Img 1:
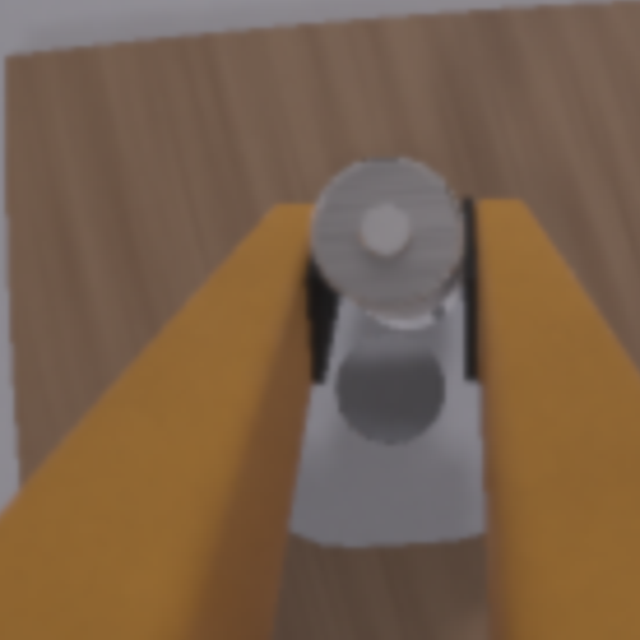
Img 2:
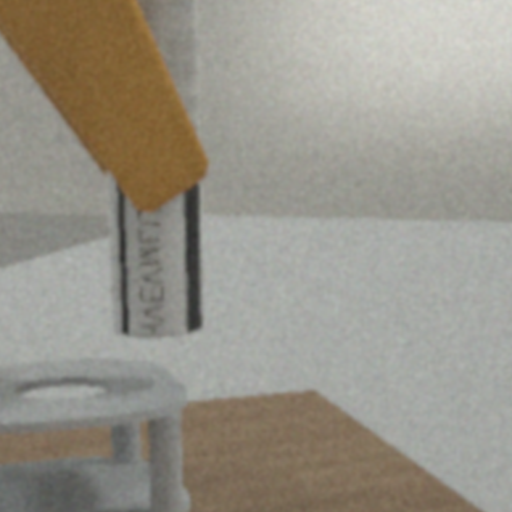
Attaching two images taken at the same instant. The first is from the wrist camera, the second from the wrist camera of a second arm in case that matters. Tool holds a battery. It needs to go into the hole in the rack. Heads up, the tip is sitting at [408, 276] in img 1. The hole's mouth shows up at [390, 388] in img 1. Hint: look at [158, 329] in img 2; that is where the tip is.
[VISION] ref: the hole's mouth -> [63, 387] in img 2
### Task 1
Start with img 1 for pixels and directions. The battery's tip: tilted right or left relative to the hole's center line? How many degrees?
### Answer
0.0°
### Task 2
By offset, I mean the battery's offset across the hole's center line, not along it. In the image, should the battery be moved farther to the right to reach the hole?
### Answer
No
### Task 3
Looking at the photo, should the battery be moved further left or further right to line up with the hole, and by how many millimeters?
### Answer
Further left, 2.9 mm
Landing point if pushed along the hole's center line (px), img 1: [410, 281]
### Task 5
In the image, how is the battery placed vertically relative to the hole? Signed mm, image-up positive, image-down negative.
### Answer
+15.2 mm
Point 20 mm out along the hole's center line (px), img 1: [381, 390]
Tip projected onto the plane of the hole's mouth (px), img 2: [159, 384]
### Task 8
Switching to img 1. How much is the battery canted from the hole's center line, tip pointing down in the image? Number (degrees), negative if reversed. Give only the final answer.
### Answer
0.0
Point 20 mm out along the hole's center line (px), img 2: [57, 260]
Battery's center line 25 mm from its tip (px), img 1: [399, 258]
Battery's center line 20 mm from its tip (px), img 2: [154, 198]
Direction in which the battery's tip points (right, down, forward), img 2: [0.06, 0.93, 0.36]
